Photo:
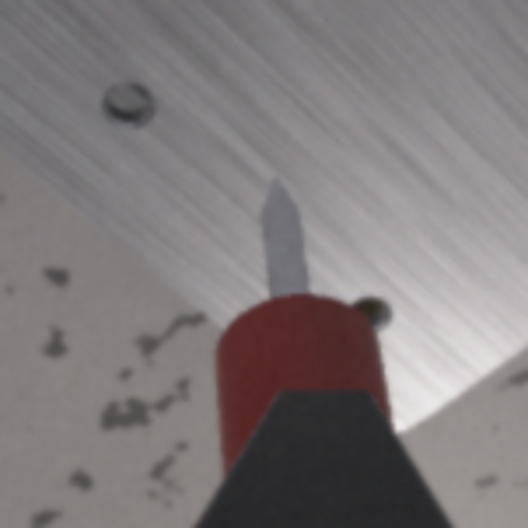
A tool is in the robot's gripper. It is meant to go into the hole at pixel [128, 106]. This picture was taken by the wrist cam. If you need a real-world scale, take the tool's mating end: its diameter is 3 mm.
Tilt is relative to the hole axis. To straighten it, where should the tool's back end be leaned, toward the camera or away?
It should be leaned toward the camera.
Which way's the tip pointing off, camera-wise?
Toward the camera.
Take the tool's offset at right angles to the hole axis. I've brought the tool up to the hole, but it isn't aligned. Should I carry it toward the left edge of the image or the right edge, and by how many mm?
The left edge, 11.1 mm
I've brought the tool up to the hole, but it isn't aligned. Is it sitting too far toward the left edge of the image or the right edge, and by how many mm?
The right edge, 11.1 mm
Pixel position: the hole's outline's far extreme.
x=131, y=125
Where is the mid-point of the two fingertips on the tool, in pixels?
x=324, y=523
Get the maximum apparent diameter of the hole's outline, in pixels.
44 px
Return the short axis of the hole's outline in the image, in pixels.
39 px
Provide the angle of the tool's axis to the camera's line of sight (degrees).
36°
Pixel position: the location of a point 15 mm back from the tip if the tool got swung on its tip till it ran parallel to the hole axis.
x=292, y=296
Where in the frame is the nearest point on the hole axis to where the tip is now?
x=130, y=185
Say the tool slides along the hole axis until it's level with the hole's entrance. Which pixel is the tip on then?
x=264, y=101
